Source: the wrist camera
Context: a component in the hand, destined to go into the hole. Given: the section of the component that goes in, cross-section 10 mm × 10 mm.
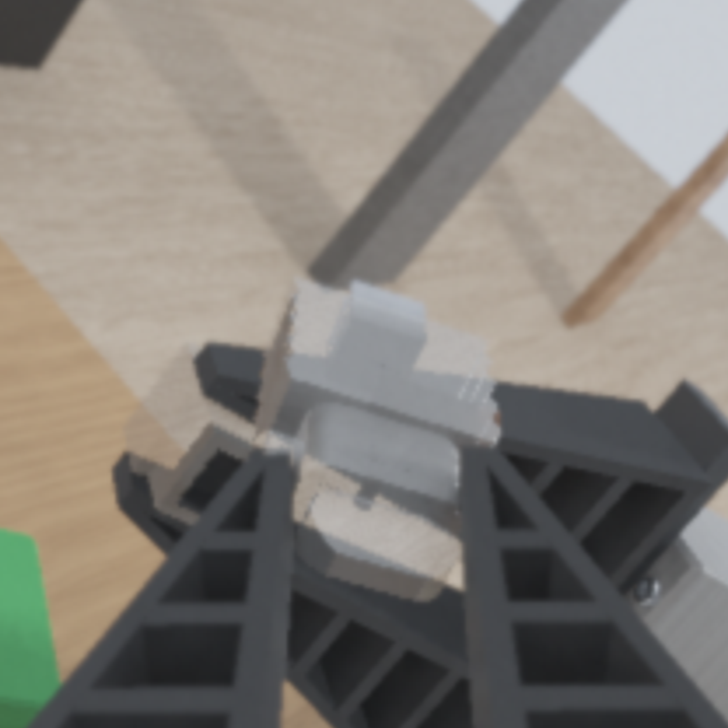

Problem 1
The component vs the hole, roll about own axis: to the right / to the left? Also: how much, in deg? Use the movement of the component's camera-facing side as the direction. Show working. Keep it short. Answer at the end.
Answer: Across its tip, its midline runs from (341, 309) to (408, 331)
Matched to the hole, that would run from (347, 301) to (402, 339)
So it's rolled about 18° to the left
Final answer: Left, 18°
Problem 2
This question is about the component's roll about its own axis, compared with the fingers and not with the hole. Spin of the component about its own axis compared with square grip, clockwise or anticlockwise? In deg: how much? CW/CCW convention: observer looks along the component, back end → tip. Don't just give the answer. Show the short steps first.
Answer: Across its tip, its midline runs from (341, 309) to (408, 331)
Square in the fingers, that would run from (339, 321) to (410, 320)
So it's rolled about 21° clockwise
Final answer: Clockwise, 21°
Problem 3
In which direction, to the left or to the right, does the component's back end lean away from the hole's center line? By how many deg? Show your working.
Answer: Tip at (375, 320)
50 mm back along its center line: (376, 570)
If it were straight, that would be at (506, 551)
The difference has a component of 127.1 px to the left
At about 9.85 px/mm, that's 127.1 / 9.85 = 12.9 mm
Its back end leans asin(12.9 / 50) = 15° that way, so its tip points to the right
Final answer: Left, 15°
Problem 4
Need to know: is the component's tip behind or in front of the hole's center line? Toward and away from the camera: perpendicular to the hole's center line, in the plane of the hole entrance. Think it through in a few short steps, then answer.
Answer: Tip at (375, 320), hole at (226, 490)
Gap along the axis ≈ 1.8 mm
Pushed straight in, it lands at (371, 314)
Its miss has a component of 106.1 px toward the viewer
Scale that way ≈ 6.01 px/mm
Offset = 106.1 / 6.01 = 17.7 mm
Final answer: In front
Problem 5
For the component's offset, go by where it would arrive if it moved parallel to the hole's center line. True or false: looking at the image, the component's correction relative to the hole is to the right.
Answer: False
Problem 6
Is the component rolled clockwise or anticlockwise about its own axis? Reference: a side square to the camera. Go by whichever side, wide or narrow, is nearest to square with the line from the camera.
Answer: Clockwise
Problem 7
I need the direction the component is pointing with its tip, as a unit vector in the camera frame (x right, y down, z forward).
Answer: [0.00, -0.50, 0.86]
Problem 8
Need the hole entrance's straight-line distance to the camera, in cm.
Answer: 18.9 cm
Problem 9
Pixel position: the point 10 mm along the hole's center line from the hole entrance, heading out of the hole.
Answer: (239, 533)
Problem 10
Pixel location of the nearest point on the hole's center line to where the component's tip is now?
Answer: (229, 498)
